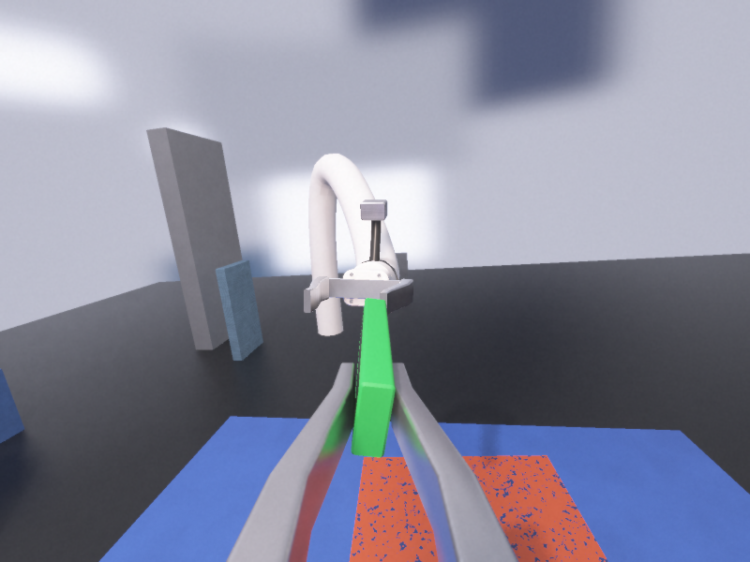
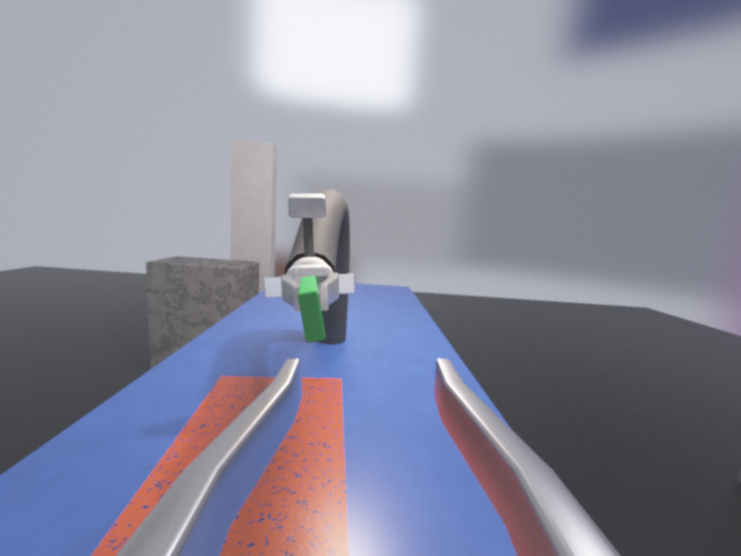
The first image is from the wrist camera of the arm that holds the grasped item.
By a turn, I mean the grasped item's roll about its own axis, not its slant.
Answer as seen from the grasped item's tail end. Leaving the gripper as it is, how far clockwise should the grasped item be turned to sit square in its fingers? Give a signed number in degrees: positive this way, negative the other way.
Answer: -7
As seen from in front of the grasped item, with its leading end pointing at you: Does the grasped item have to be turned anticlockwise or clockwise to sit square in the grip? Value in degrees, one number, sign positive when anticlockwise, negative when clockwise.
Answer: -7
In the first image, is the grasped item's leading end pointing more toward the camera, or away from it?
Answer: away
